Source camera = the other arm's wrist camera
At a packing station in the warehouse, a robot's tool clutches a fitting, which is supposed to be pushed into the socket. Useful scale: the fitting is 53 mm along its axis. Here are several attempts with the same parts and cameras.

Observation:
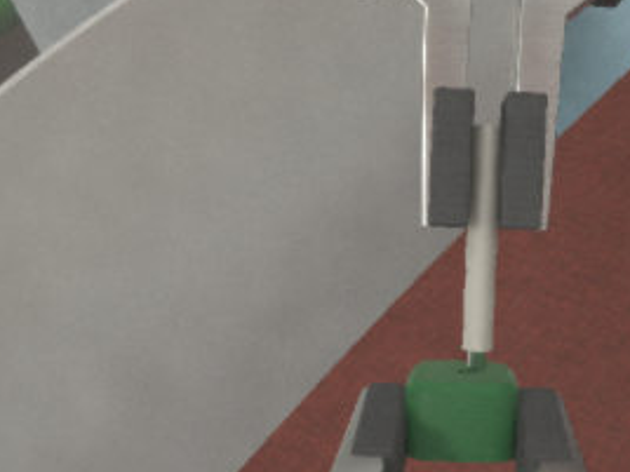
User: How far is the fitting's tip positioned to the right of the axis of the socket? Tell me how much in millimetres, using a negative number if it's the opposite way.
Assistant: 2.0
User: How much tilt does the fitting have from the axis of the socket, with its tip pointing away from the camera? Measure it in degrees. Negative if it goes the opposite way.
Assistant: 0

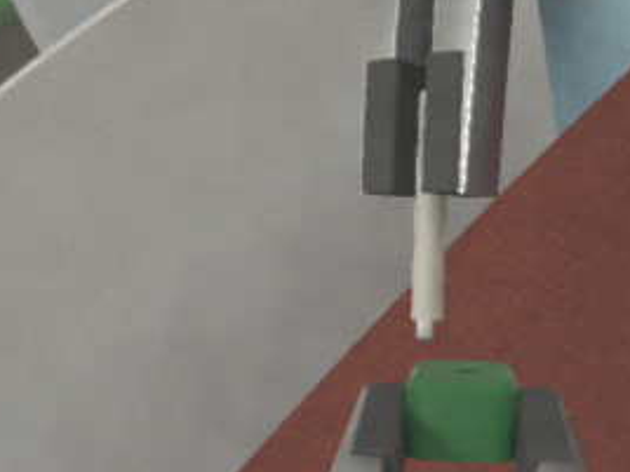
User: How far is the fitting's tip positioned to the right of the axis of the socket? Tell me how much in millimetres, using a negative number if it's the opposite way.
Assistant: -8.9
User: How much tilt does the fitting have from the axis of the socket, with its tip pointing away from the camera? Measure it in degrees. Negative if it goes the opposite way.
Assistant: 0

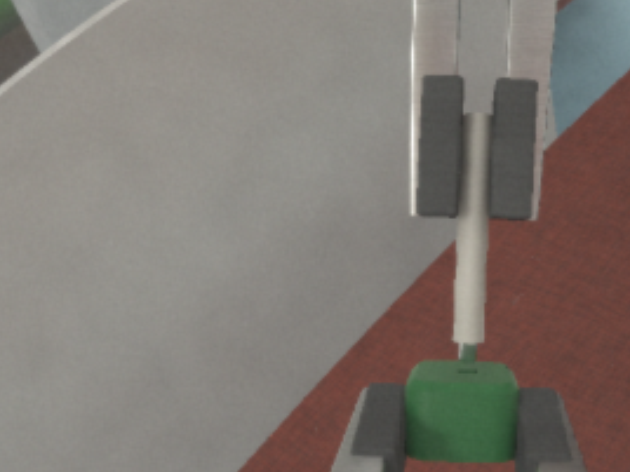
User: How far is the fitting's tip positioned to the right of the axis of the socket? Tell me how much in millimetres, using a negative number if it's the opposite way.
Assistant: 0.0
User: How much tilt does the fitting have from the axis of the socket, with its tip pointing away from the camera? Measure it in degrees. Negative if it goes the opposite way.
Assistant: 0

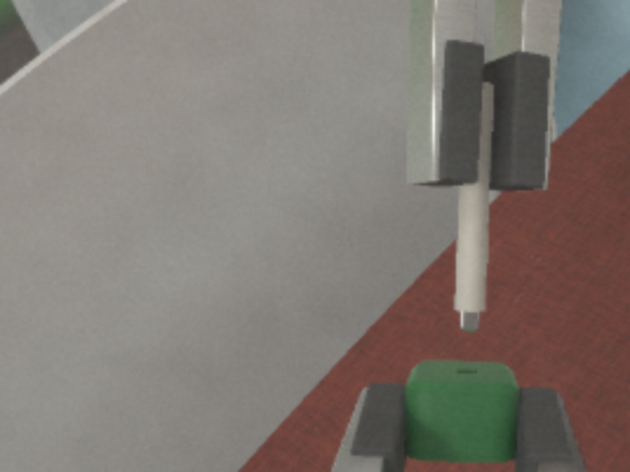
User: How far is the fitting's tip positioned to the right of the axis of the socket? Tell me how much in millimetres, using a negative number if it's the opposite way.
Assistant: 0.1
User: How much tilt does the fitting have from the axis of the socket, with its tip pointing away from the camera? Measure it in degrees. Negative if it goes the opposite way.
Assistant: 0

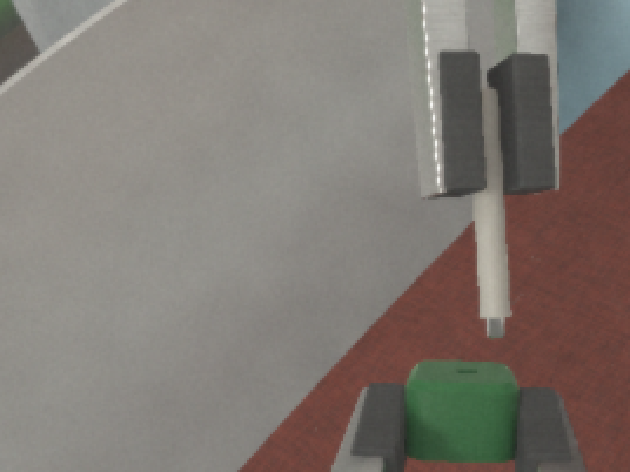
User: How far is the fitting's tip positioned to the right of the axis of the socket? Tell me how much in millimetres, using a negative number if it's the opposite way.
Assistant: 6.0
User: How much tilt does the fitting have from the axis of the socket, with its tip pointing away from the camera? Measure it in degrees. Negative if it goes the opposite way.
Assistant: -1

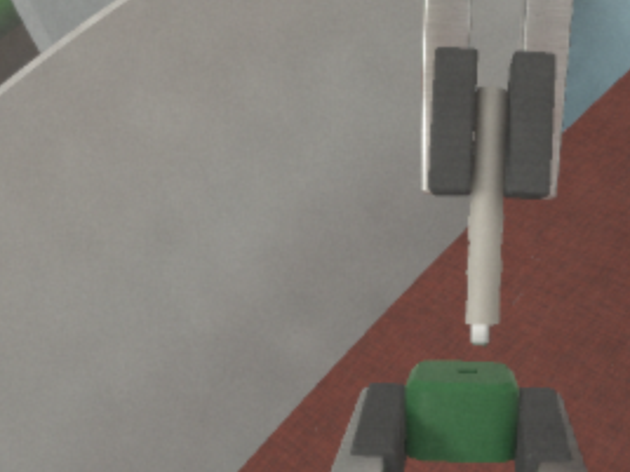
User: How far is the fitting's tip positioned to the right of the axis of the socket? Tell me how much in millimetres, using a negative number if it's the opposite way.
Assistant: 2.8
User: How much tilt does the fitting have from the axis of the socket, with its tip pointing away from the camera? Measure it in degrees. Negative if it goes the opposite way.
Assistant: 0

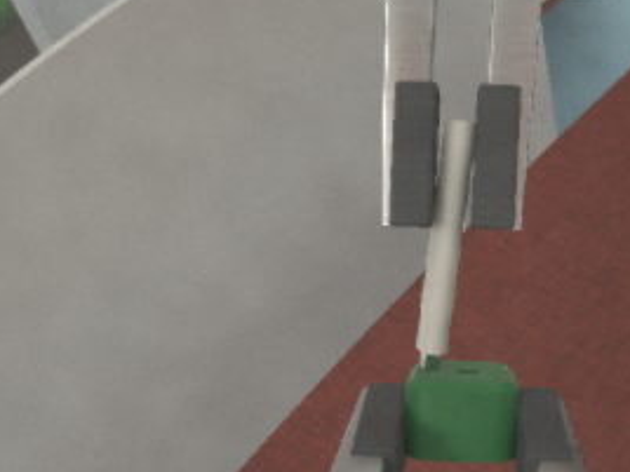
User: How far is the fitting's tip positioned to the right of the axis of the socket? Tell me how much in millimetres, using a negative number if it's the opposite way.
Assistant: -8.2
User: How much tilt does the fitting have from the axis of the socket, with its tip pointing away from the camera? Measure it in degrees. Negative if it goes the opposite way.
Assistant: 8

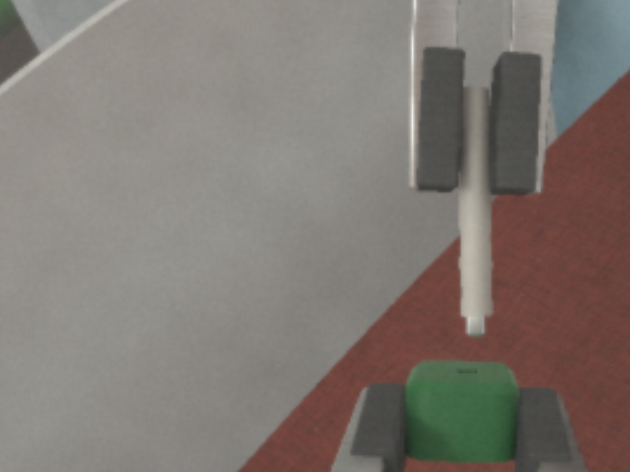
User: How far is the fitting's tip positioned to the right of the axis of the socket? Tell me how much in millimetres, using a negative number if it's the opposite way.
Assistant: 1.9
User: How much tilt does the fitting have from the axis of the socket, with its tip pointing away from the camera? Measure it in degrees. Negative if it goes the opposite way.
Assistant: 0
